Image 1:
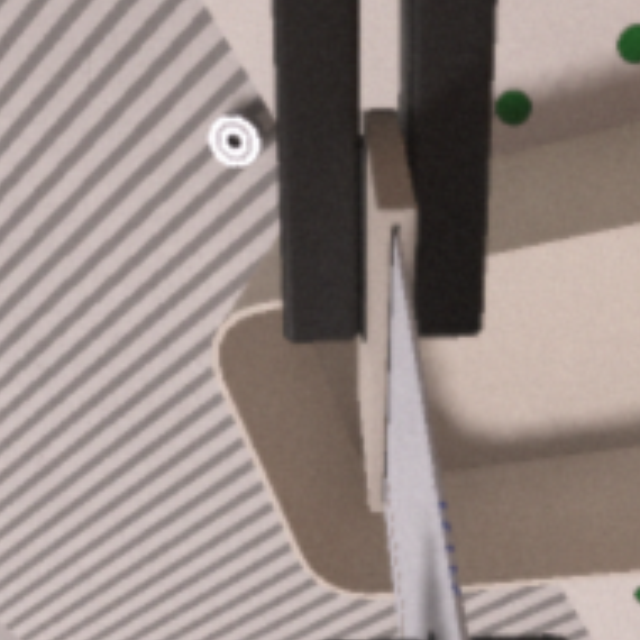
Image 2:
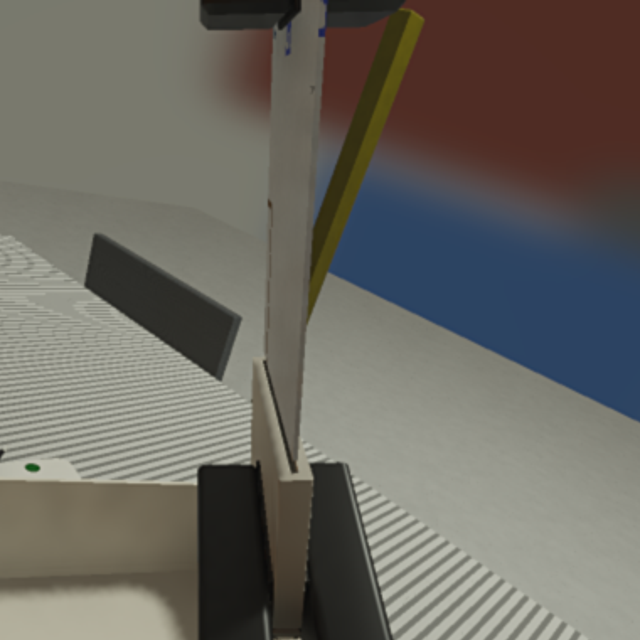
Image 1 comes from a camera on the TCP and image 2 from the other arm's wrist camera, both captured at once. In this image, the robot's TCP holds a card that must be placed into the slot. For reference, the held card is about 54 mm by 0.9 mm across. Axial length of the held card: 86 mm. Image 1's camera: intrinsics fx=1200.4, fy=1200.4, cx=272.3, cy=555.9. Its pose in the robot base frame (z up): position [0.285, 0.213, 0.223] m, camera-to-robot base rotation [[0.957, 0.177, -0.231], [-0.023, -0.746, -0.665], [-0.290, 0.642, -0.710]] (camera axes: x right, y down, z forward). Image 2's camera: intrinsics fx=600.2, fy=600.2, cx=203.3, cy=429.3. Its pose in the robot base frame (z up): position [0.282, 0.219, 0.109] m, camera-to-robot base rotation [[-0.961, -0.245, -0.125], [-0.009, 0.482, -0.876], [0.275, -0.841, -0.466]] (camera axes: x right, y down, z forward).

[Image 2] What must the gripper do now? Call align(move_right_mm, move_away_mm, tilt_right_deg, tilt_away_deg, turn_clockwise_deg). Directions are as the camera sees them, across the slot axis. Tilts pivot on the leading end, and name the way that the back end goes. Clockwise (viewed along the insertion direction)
align(0.0, 0.0, 0, 0, 0)
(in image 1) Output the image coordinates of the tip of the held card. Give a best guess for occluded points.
(392, 384)
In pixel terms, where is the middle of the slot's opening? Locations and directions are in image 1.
(391, 376)
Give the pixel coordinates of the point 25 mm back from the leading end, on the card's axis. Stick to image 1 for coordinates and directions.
(404, 479)
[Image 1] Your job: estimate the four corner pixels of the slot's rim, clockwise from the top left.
(391, 231), (400, 230), (390, 497), (383, 498)
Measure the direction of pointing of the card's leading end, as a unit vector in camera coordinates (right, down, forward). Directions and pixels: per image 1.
[0.00, -0.67, 0.74]
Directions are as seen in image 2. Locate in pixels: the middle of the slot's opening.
(277, 406)
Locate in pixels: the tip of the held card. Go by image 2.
(277, 396)
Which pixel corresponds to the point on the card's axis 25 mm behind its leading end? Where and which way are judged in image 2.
(282, 280)
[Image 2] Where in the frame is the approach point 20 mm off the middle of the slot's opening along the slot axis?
(280, 316)
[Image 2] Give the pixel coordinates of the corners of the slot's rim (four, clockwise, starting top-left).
(262, 361), (267, 361), (297, 469), (290, 470)
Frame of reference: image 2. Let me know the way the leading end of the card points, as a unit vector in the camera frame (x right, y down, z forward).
[0.02, 0.88, 0.47]
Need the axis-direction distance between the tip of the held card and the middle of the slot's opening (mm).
2.3
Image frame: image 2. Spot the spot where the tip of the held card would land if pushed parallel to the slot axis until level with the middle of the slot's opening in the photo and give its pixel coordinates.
(277, 406)
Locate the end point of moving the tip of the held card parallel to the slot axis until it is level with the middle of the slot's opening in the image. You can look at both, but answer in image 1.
(391, 376)
